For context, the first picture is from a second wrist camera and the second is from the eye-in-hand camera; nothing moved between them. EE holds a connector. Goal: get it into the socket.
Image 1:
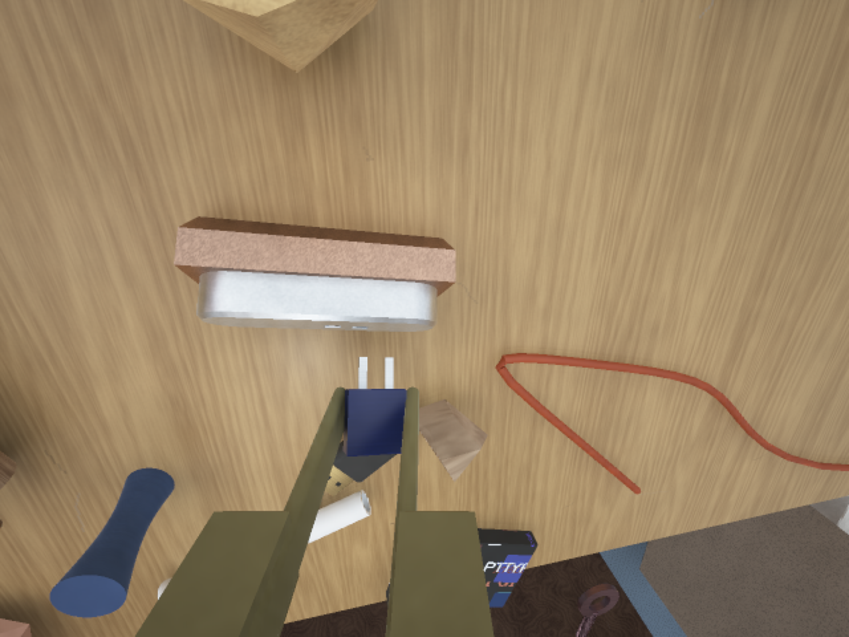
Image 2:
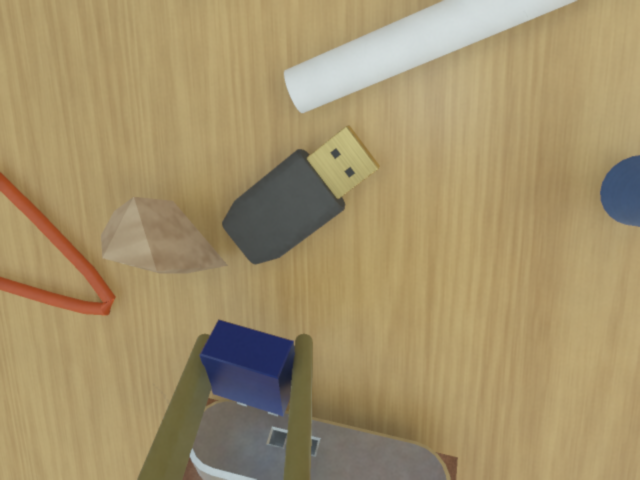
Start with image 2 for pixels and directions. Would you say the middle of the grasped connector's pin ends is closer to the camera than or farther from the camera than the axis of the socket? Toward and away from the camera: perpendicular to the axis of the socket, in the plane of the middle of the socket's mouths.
farther
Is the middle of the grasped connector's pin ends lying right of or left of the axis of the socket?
left
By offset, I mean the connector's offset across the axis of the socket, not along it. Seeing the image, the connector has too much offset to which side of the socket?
The left
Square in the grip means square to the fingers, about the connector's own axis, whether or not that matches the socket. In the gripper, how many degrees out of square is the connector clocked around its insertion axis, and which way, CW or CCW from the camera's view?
18° CW
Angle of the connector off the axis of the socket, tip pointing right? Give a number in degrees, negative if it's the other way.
0
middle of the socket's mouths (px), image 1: (346, 327)
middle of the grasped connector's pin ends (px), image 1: (375, 357)
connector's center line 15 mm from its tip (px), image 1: (374, 408)
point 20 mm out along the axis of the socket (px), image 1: (344, 396)
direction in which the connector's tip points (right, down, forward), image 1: [0.00, -0.99, 0.17]
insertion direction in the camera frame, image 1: [0.00, -0.99, 0.17]
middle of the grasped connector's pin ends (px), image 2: (259, 405)
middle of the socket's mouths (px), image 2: (293, 441)
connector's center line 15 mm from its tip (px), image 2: (253, 376)
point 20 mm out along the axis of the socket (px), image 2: (289, 407)
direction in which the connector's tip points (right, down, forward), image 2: [0.00, 0.66, 0.75]
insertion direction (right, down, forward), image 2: [0.00, 0.66, 0.75]
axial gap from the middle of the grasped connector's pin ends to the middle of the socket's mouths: 8.7 mm
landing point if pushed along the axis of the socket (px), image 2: (262, 419)
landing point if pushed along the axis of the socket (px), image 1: (376, 329)
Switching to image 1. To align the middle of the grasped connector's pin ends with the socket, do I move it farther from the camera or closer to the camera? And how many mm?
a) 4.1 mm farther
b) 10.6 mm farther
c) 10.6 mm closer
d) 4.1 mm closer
d
